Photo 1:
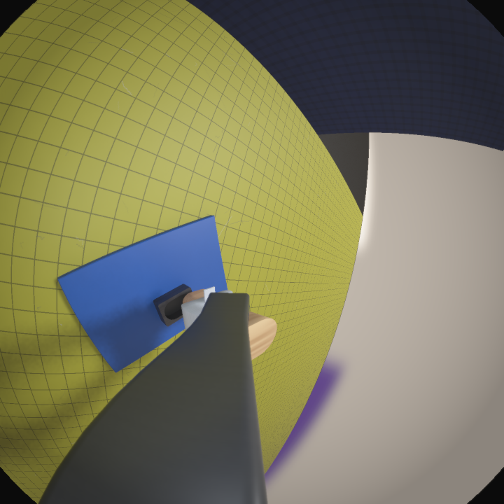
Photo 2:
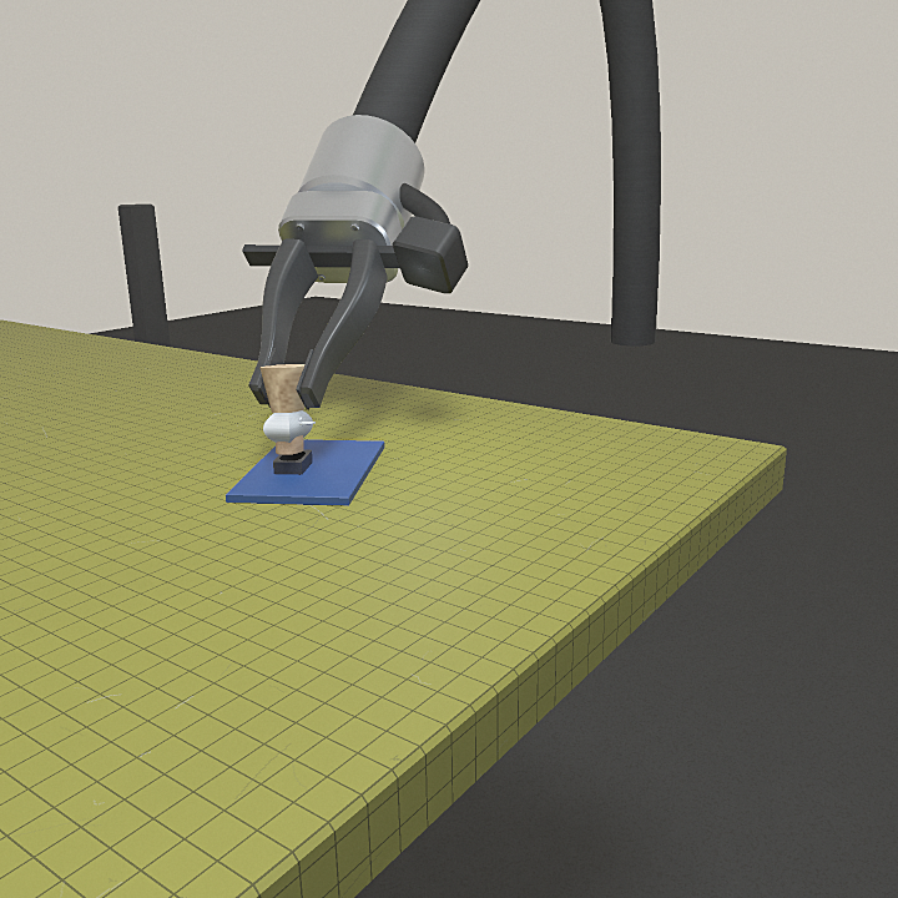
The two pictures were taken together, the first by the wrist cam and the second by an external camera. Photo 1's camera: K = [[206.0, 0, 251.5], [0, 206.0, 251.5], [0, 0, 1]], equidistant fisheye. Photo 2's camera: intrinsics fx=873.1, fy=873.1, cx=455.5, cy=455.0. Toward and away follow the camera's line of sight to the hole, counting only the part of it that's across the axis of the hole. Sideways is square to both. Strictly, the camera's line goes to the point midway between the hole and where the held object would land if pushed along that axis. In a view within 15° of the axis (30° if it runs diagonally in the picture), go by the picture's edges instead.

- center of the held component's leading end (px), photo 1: (196, 299)
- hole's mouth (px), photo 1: (178, 307)
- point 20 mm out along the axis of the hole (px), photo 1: (198, 321)
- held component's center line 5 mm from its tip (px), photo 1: (200, 303)
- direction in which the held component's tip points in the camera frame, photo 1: [-0.65, -0.26, 0.71]
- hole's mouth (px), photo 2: (292, 455)
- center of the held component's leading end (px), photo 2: (290, 452)
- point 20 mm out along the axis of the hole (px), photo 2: (290, 420)
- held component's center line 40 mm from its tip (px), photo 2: (286, 377)
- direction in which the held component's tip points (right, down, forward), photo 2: [0.02, 0.99, 0.16]
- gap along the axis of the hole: 5.3 mm
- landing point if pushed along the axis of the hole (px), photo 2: (290, 461)
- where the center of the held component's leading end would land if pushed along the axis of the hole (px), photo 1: (191, 296)
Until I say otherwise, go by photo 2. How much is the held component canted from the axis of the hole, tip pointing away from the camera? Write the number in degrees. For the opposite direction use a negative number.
-9
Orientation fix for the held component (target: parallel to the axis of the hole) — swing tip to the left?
no
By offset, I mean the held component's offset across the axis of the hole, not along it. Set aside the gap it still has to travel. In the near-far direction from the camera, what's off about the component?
It's too near the camera.
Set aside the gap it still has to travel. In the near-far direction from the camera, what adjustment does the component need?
Move it farther from the camera.
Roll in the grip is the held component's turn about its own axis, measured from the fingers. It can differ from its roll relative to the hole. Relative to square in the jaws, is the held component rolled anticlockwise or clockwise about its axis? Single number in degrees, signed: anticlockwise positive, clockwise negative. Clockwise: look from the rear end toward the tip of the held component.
0
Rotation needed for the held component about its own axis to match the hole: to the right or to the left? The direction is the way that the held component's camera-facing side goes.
right
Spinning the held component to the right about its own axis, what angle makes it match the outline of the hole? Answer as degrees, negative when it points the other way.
9
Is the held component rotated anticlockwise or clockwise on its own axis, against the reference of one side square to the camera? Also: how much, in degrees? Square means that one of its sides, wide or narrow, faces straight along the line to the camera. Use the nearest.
clockwise, 26 degrees
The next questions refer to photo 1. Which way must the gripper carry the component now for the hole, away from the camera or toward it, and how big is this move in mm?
Toward the camera, 3.7 mm.
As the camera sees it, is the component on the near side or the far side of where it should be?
the far side
